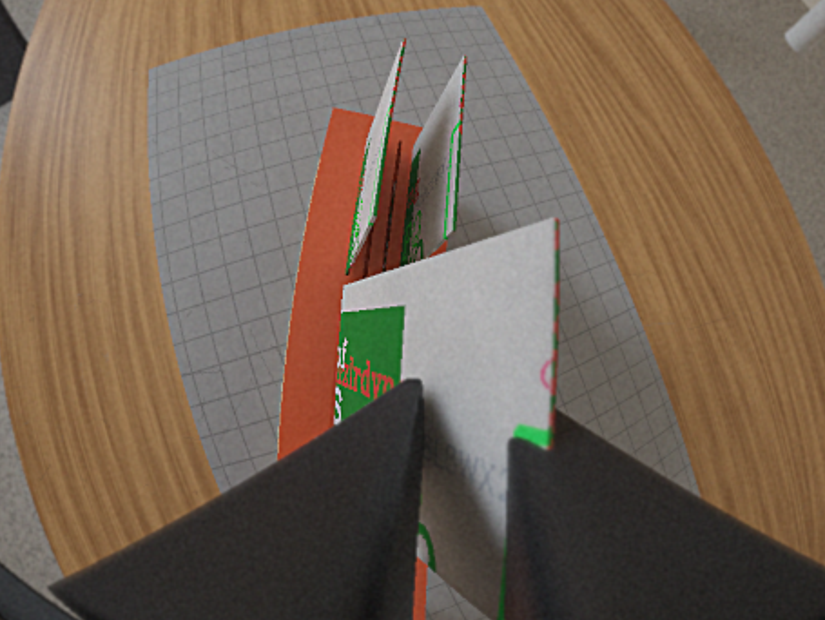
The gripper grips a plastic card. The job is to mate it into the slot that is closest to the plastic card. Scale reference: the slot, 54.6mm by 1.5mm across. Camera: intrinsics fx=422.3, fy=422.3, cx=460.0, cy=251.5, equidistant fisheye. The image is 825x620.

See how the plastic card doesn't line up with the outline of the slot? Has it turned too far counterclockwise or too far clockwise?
counterclockwise

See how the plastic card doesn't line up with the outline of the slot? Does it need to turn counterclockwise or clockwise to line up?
clockwise

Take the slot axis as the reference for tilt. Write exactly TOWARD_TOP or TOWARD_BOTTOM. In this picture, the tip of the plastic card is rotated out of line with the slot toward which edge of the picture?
TOWARD_TOP

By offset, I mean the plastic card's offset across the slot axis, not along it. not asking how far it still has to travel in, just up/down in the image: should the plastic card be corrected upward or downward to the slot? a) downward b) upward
b

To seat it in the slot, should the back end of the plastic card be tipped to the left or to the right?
left

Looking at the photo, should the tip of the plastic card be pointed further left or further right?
It should be pointed further right.

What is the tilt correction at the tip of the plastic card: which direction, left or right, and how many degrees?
Right, 10.5°
